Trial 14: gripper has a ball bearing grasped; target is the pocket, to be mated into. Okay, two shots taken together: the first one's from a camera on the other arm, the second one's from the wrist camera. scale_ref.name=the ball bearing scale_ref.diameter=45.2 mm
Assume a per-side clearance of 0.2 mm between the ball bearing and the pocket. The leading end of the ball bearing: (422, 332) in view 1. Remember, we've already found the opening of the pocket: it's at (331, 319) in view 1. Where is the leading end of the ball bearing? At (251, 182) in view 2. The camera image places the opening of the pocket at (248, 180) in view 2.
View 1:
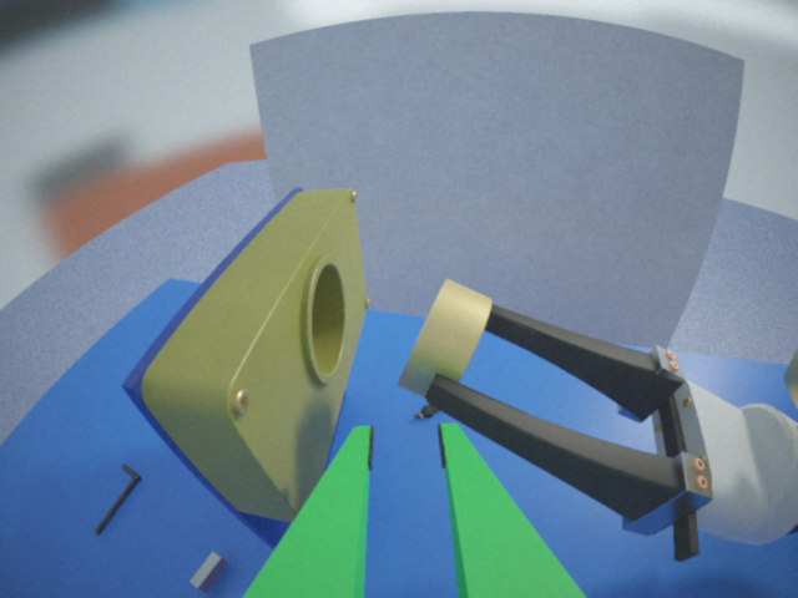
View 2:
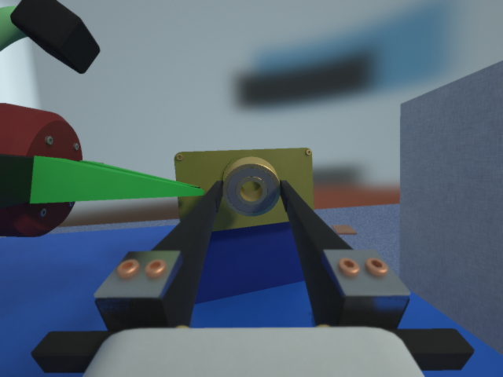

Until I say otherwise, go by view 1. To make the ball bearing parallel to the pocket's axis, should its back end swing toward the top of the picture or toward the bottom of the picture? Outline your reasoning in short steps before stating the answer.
Leading end at (422, 332)
10 mm back along its center line: (446, 343)
If it were straight, that would be at (448, 332)
The difference has a component of 10.6 px toward the bottom of the picture
At about 2.6 px/mm, that's 10.6 / 2.6 = 4.1 mm
Its back end leans asin(4.1 / 10) = 24° that way, so its leading end points toward the top of the picture
Answer: Up
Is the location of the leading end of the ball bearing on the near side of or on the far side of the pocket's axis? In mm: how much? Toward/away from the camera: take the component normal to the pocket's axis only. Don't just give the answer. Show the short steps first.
View 1: leading end at (422, 332), pocket at (331, 319)
View 2: leading end at (251, 182), pocket at (248, 180)
Let g be the gap along the axis, d the offset away from view 1's camera, and s the offset downward in view 1
s ≈ 4.3 mm
In view 1 it looks 34.9 mm out along the axis: 0.96 g + 0.3 d = 34.9
In view 2 it looks 2.9 mm out along the axis: 0.24 g + 0.85 d - 0.47 s = 2.9
Solving: g = 37.9 mm, d = -4.9 mm
Answer: 4.9 mm to the near side
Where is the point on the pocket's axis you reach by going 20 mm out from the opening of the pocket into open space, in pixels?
(378, 320)
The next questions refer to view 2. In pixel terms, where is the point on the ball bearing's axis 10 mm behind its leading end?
(251, 187)
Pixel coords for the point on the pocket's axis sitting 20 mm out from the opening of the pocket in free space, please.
(253, 181)
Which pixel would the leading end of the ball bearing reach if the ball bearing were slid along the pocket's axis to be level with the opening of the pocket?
(242, 181)
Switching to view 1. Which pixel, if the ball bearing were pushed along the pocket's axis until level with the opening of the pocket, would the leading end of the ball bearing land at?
(327, 330)
